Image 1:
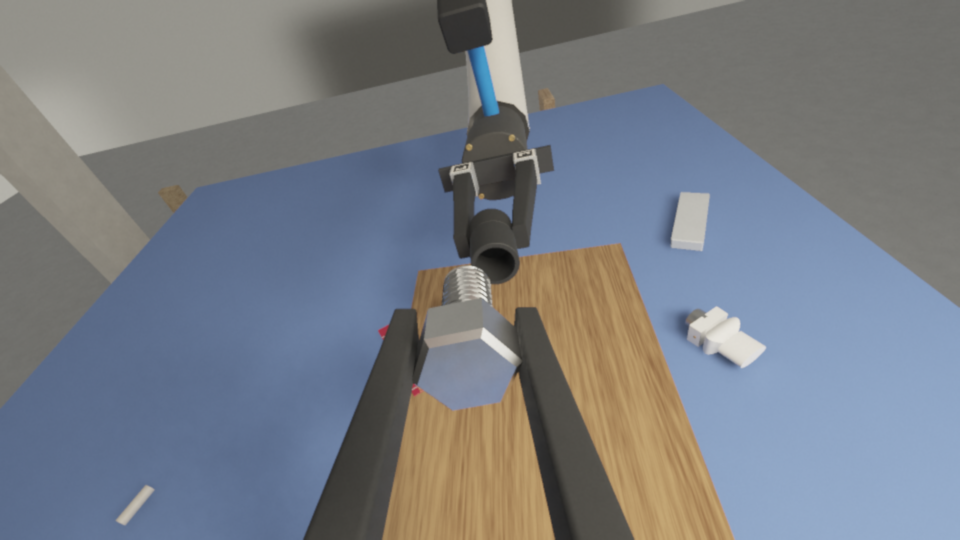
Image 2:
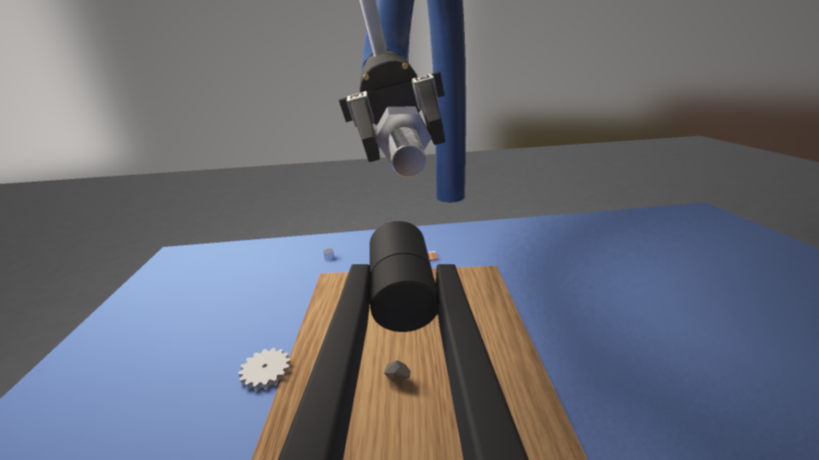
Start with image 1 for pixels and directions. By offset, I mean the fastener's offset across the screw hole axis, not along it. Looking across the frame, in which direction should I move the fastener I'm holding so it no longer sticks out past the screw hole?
To the right.
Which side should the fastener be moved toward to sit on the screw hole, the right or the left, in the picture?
right
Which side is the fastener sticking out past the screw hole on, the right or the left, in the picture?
left
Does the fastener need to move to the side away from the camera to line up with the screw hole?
Yes
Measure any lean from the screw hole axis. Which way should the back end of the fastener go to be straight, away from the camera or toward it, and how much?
Away from the camera, 2 degrees.
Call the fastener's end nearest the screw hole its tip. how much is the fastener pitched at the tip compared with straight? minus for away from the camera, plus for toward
-2°
